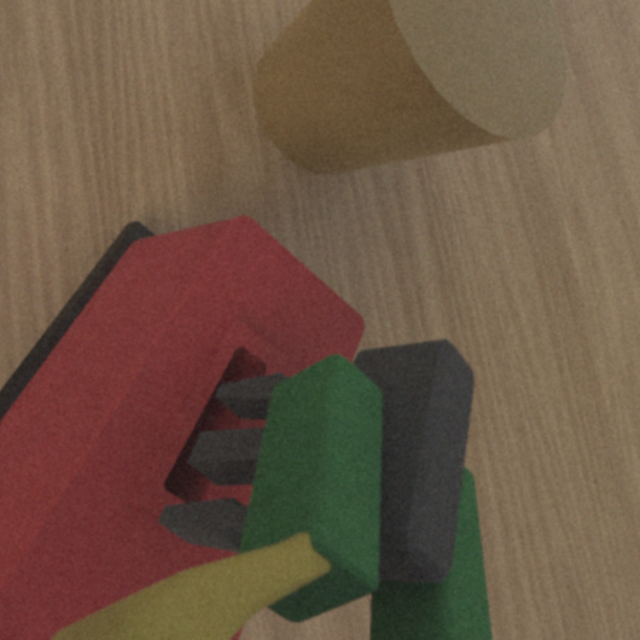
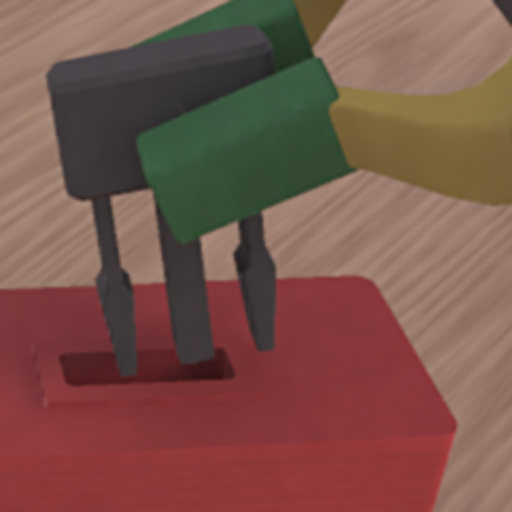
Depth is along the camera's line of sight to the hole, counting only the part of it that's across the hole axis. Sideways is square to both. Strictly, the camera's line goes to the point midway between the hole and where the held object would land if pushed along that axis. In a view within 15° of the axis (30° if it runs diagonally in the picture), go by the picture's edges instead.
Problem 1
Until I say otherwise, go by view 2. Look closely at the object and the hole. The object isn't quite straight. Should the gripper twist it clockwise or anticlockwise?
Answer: anticlockwise
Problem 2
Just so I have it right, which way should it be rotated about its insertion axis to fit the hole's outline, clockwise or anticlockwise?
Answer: Anticlockwise
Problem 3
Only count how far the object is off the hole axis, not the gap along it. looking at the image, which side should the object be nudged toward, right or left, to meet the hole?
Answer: left
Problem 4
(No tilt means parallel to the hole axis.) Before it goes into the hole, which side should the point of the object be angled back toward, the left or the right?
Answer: It should be angled back toward the left.
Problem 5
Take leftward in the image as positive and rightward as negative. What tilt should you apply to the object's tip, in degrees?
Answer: 13°
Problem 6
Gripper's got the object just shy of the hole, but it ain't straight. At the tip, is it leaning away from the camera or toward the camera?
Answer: Toward
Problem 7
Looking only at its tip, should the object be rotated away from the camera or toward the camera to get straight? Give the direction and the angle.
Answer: Away from the camera, 4°
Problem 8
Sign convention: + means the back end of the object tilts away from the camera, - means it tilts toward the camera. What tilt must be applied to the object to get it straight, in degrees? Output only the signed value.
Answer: -4
